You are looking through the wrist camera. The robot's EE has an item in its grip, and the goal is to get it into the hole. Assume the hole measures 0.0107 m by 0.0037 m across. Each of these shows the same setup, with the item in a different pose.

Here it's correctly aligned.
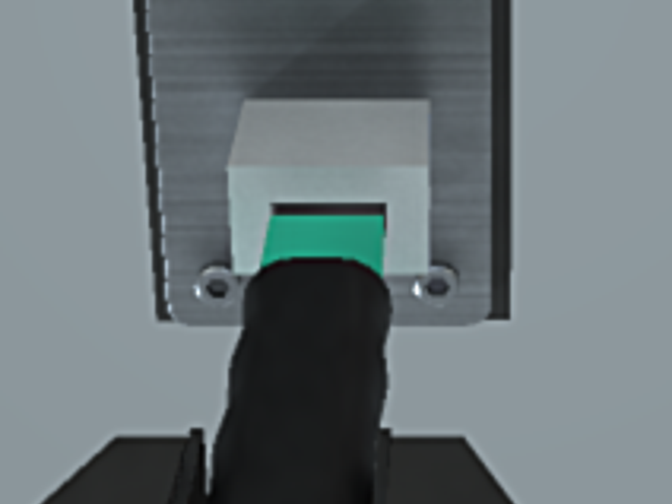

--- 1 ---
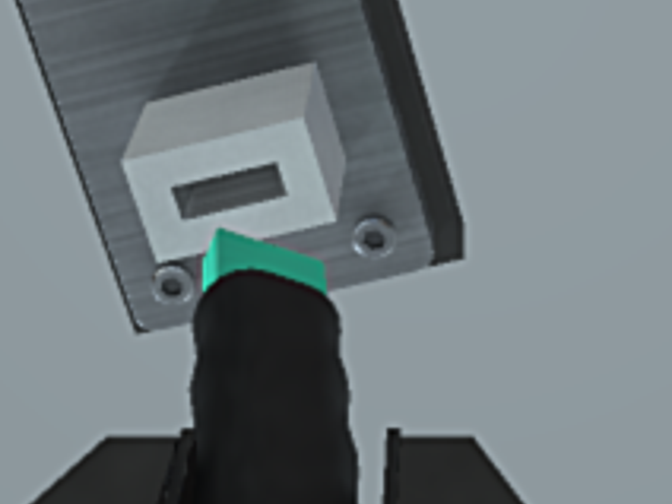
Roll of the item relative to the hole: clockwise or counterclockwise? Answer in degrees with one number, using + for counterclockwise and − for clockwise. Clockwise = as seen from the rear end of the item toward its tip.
-37.9
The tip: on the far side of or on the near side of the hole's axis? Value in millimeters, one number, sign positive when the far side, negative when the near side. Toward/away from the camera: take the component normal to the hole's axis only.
0.9
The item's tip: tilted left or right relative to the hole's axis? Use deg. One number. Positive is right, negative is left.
-6.5
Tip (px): [263, 259]
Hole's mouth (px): [229, 191]
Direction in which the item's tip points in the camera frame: [-0.10, -0.28, 0.96]

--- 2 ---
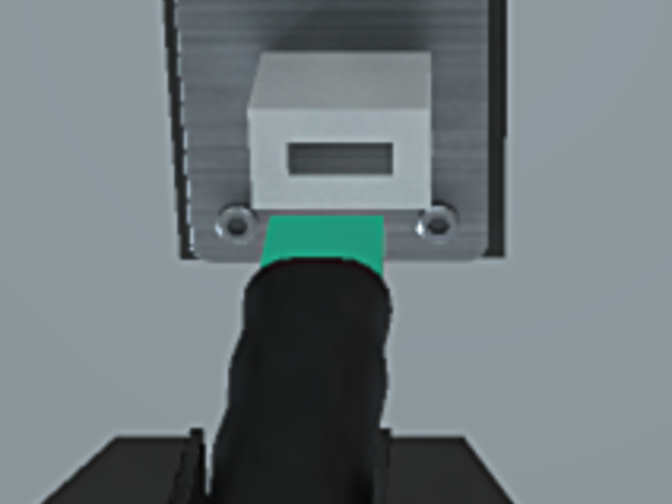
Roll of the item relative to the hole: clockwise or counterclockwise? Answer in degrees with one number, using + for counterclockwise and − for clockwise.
0.0
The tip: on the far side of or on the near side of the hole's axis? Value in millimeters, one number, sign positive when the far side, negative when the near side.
-2.4
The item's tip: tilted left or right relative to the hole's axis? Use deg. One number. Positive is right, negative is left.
0.0
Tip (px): [327, 231]
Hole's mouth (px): [339, 159]
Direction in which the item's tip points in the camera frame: [0.01, -0.35, 0.94]

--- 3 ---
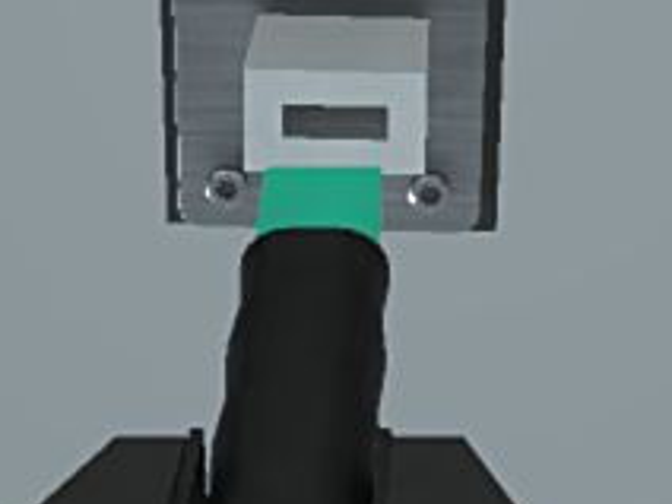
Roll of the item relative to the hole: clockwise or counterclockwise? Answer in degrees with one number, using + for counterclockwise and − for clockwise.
1.9
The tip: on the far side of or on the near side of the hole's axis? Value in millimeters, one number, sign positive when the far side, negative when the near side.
-3.3
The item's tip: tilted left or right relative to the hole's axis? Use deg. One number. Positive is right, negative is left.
-1.4
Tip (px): [324, 181]
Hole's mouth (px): [334, 122]
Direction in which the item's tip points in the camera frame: [0.01, -0.48, 0.88]

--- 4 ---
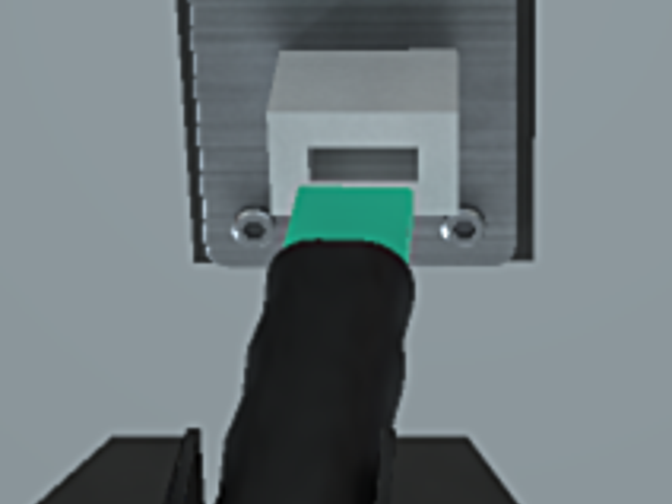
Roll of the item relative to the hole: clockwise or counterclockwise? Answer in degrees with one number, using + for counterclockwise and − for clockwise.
0.0
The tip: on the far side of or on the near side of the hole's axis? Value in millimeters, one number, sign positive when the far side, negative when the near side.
-2.3
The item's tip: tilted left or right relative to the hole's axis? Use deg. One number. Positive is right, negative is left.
2.7
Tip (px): [356, 201]
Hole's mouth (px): [363, 164]
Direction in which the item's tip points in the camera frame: [0.07, -0.42, 0.90]

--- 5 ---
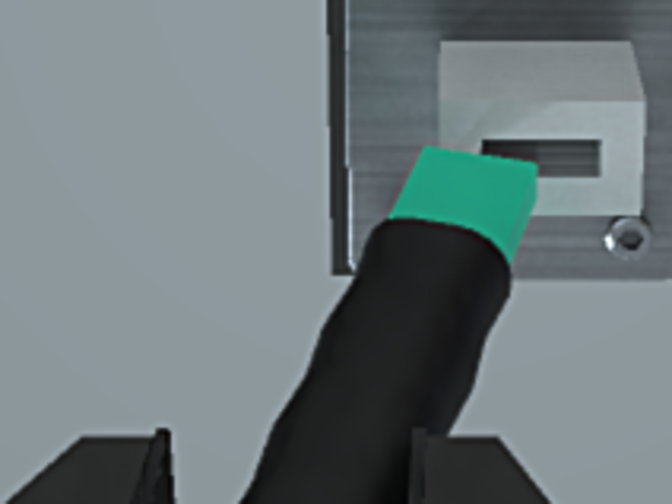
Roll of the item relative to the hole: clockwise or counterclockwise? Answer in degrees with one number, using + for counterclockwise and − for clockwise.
0.8
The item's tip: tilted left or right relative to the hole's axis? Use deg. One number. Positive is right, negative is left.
17.7
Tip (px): [482, 169]
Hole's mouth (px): [540, 158]
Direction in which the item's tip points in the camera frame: [0.30, -0.52, 0.80]

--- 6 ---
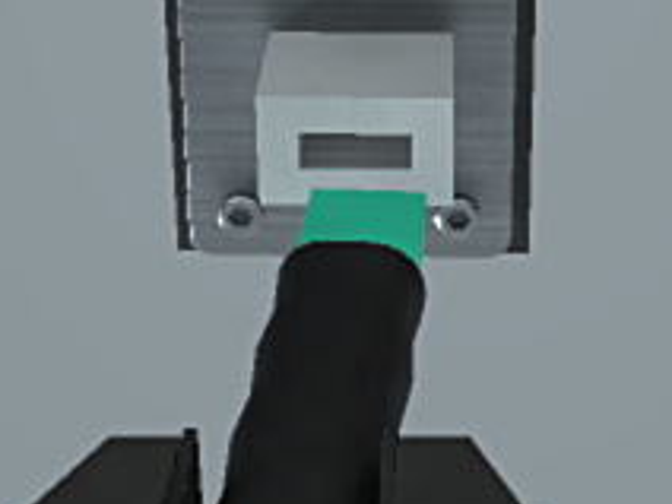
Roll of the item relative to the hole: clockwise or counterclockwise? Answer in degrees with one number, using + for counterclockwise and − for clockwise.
0.9
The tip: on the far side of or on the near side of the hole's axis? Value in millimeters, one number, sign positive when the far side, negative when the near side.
2.0
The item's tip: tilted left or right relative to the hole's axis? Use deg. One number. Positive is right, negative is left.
4.2
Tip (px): [370, 205]
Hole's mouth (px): [355, 151]
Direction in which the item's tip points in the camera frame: [0.09, -0.42, 0.90]

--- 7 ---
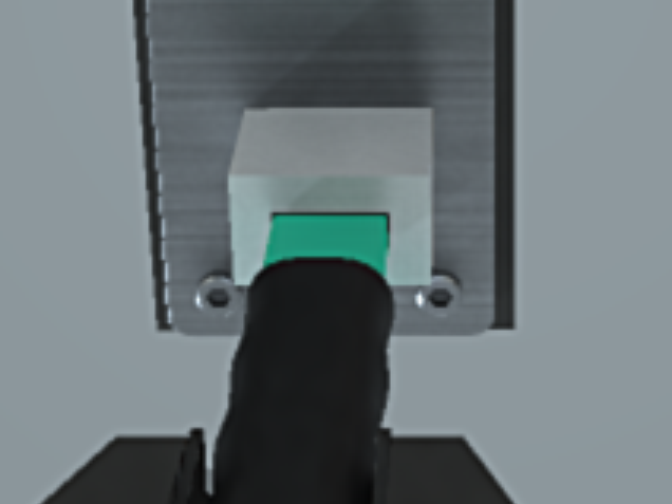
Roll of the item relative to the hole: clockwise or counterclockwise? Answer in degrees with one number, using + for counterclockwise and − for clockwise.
0.0
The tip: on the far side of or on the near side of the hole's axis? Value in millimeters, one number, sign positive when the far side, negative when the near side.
0.0
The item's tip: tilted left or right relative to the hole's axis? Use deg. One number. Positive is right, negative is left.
0.3
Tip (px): [330, 231]
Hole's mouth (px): [330, 230]
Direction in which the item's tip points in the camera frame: [0.02, -0.35, 0.94]
